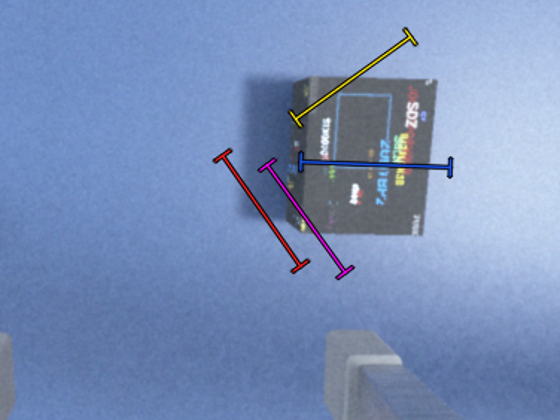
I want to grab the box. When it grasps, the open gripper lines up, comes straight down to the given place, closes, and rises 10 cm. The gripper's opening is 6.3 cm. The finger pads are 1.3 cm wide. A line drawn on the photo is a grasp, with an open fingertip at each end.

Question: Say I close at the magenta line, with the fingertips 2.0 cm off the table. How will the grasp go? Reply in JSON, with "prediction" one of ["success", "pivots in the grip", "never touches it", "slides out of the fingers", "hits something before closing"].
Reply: {"prediction": "slides out of the fingers"}
